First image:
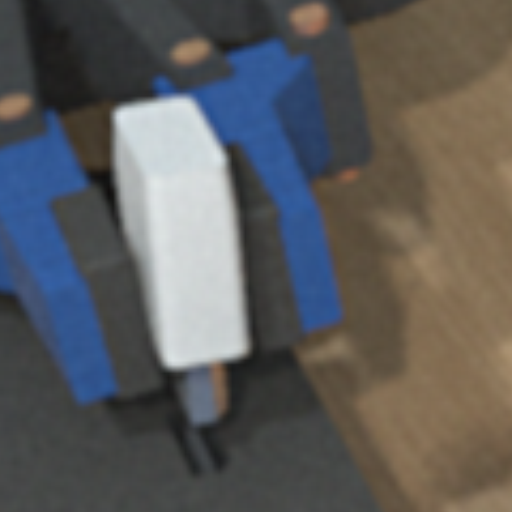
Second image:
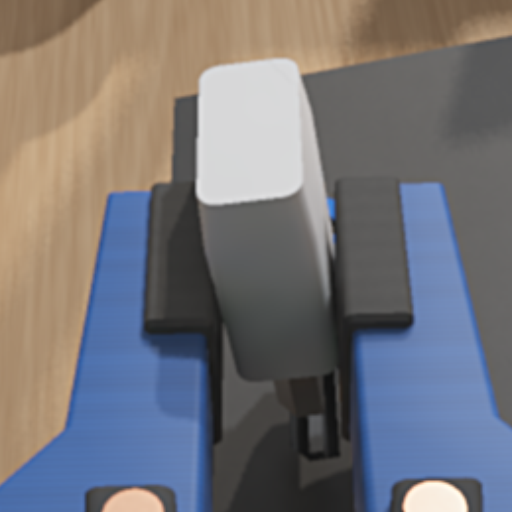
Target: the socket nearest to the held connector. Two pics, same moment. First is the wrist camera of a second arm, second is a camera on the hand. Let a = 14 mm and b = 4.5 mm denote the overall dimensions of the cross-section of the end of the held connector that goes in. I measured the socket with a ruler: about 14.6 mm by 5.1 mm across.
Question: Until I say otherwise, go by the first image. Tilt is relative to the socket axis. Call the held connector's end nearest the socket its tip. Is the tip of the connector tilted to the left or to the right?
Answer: The tip is tilted to the right.

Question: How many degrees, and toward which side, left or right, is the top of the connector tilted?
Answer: 4.4 degrees, left
